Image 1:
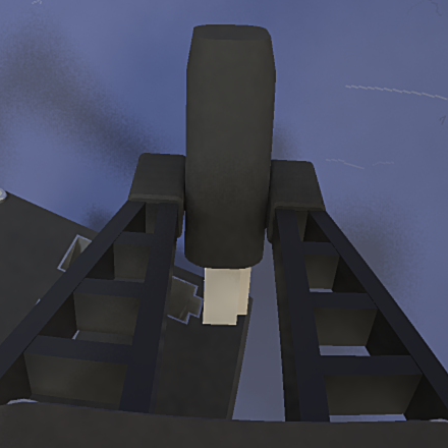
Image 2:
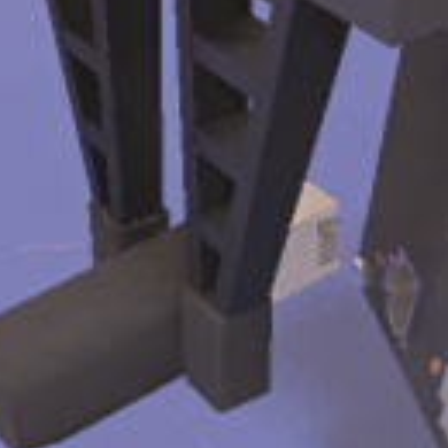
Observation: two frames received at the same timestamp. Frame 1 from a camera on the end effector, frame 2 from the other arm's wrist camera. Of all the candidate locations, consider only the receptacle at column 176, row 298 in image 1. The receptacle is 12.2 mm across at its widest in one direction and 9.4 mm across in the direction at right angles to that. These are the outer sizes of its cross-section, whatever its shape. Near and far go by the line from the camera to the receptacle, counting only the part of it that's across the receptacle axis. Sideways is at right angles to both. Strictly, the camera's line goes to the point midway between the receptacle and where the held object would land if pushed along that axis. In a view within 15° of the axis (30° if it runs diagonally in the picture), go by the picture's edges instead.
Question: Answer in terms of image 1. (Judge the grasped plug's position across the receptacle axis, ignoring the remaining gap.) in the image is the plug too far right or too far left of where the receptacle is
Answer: too far right

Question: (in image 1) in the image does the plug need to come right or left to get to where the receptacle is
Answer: left

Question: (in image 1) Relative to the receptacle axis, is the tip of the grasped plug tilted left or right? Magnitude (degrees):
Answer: Right, 22°

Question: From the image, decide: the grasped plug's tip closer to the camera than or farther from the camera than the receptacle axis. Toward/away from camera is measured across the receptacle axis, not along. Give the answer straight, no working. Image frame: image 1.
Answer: Closer

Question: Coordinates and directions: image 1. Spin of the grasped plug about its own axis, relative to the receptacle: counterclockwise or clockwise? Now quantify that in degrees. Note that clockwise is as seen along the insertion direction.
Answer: Counterclockwise, 7°

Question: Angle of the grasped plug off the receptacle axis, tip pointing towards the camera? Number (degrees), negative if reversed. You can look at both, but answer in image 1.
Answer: 3
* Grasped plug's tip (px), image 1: (219,307)
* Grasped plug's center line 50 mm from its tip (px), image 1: (230,66)
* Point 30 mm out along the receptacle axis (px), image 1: (228,198)
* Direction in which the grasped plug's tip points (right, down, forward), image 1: [0.02, 0.93, 0.37]
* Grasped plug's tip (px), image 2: (325,224)
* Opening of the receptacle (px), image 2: (402,297)
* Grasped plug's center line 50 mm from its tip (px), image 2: (28,379)
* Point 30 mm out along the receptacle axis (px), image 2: (203,322)
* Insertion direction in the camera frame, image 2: [0.98, -0.13, 0.18]
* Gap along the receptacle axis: 10.5 mm
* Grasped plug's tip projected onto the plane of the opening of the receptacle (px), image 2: (394,216)
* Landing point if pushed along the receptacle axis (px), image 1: (200,338)
